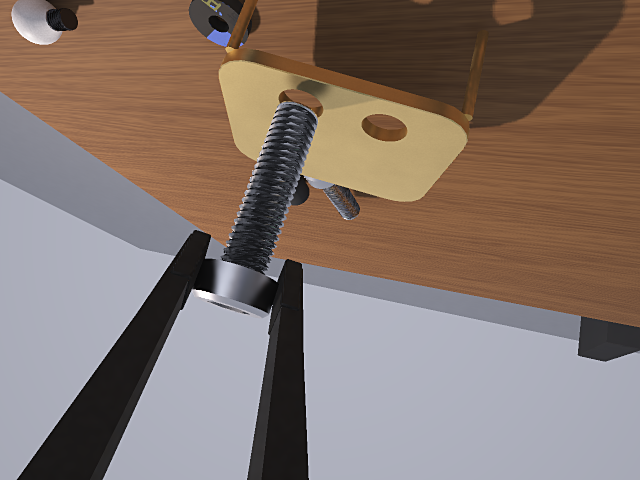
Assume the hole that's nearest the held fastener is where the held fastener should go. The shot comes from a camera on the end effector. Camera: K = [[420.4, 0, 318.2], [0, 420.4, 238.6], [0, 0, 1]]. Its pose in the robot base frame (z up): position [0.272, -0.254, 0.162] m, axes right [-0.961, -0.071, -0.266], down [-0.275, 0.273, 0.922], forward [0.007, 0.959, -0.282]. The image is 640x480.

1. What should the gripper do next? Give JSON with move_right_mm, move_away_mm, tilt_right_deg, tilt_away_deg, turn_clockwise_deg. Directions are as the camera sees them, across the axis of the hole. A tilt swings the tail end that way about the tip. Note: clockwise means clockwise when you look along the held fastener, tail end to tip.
{"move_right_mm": -0.1, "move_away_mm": 4.9, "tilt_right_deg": 1, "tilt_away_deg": 0, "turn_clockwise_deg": 0}

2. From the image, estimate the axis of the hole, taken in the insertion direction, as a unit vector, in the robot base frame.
[0.00, 0.00, -1.00]

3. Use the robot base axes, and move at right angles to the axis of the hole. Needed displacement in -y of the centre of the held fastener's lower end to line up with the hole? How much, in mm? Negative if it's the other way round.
-4.8

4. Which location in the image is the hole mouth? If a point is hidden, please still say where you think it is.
(300, 104)

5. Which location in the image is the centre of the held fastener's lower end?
(298, 114)

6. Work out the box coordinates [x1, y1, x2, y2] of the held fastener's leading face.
[278, 100, 317, 126]

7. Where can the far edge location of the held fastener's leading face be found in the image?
(294, 124)

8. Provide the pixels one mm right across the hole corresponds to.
2.2

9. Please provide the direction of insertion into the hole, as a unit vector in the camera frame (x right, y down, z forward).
[0.27, -0.92, 0.28]

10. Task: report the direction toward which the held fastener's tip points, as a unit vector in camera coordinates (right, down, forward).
[0.28, -0.92, 0.28]

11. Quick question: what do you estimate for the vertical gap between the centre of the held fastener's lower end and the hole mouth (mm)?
8.1 mm

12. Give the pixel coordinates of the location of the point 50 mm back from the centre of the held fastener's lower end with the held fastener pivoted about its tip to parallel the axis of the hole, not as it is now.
(264, 216)

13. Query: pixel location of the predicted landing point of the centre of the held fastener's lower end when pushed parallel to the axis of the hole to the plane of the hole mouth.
(303, 99)
